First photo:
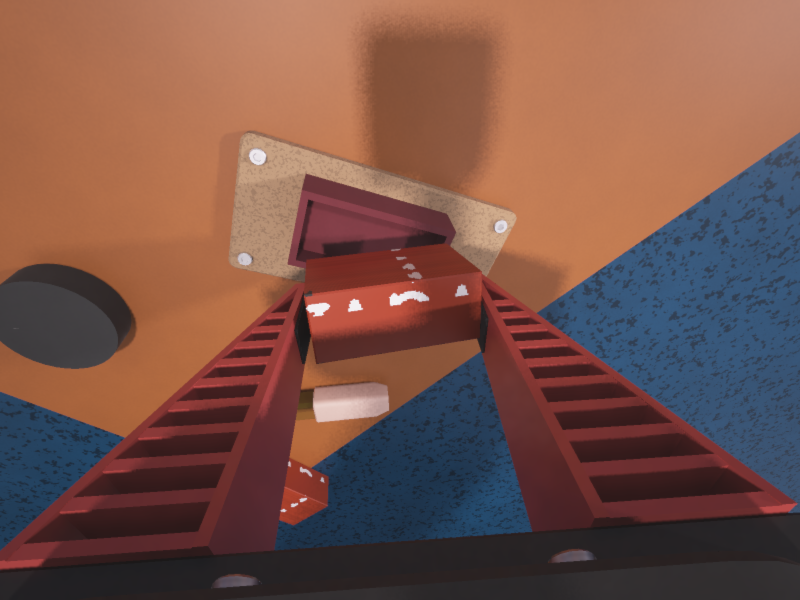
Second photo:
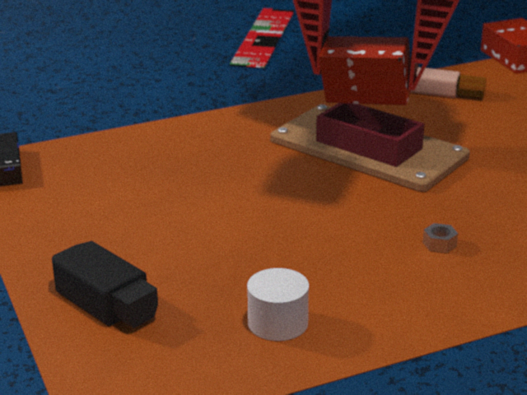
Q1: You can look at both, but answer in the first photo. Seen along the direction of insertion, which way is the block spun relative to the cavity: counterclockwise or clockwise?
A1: It's spun counterclockwise.
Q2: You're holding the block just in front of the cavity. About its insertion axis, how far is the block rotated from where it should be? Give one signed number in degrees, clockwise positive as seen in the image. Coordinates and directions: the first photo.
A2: -20.4°
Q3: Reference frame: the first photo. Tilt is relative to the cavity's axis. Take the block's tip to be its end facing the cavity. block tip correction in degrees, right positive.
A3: 5.9
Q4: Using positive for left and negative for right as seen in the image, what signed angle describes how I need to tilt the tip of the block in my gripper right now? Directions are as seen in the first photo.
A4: -5.9°
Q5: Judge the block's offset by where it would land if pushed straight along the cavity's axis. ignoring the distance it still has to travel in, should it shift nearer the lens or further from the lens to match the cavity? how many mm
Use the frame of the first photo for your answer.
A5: nearer the lens, 4.2 mm
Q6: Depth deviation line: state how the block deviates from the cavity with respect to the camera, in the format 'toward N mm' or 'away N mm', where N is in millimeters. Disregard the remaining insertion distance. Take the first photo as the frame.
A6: away 4.2 mm
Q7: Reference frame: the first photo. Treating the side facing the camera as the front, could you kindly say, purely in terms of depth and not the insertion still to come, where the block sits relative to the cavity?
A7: Behind it
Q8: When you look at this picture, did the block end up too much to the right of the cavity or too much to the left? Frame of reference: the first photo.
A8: right
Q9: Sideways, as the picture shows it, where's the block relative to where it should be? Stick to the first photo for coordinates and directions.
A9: Too far right
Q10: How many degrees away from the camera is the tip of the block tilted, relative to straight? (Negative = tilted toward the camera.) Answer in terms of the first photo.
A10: 13.1°
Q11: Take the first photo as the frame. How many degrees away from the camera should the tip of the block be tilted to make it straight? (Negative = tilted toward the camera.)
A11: -13.1°
